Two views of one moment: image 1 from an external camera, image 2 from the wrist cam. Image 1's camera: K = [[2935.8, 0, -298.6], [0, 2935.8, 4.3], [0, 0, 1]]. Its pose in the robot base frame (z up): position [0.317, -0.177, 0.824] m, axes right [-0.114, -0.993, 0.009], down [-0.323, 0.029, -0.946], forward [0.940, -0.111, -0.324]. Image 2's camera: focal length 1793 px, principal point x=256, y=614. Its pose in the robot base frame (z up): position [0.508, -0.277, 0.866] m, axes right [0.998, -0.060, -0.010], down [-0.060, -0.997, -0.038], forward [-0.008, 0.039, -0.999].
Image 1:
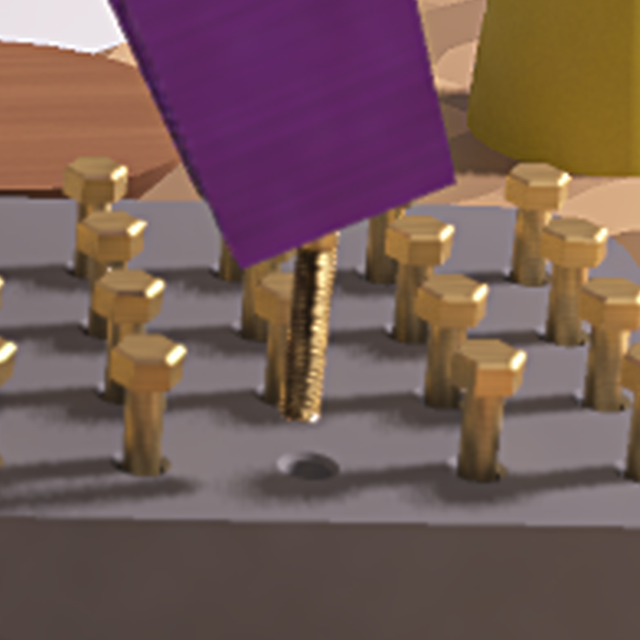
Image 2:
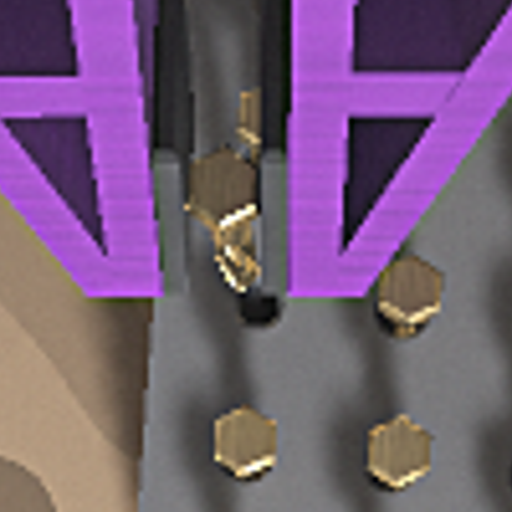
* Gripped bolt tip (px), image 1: x=298, y=413
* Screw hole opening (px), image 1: x=308, y=465
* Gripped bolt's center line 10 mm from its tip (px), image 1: x=311, y=291
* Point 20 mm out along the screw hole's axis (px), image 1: x=329, y=220
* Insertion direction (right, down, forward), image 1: [-0.01, 0.95, 0.32]
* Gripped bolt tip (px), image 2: x=240, y=271
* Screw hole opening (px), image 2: x=258, y=303
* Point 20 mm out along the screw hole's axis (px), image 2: x=255, y=243
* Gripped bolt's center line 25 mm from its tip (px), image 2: x=223, y=189
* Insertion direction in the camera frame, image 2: [0.01, 0.04, 1.00]
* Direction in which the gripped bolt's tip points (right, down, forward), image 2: [0.03, 0.02, 1.00]
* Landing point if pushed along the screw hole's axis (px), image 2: x=241, y=285
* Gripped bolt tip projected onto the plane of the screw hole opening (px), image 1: x=293, y=474
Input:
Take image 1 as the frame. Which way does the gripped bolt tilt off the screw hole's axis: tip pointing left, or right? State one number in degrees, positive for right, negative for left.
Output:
-1
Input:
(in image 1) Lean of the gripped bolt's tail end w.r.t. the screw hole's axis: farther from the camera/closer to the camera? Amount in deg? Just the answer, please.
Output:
Closer, 1°
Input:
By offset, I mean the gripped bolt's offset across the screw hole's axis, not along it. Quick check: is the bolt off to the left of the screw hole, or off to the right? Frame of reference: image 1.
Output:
It's off to the left.
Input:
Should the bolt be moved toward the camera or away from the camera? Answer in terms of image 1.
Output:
away from the camera
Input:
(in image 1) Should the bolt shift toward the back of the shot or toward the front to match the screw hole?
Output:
Toward the back
